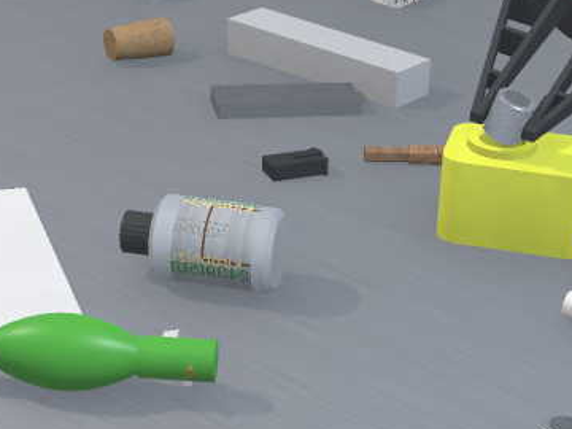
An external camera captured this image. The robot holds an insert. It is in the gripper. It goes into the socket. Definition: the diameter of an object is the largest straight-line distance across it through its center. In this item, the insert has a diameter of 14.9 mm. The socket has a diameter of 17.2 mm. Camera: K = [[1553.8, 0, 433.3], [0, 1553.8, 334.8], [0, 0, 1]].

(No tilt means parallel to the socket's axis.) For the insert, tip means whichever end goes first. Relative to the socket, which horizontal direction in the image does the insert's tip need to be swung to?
Right

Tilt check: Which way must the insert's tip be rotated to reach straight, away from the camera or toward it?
The tip must be rotated 7° toward the camera.

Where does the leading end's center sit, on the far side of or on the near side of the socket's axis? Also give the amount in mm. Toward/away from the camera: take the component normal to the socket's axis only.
7.0 mm to the near side
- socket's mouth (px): (502, 138)
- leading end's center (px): (501, 133)
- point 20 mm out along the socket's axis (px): (507, 88)
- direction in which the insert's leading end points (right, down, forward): [-0.34, 0.74, 0.58]
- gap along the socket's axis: 4.7 mm
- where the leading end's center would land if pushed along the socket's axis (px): (500, 145)
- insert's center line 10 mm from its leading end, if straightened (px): (504, 108)
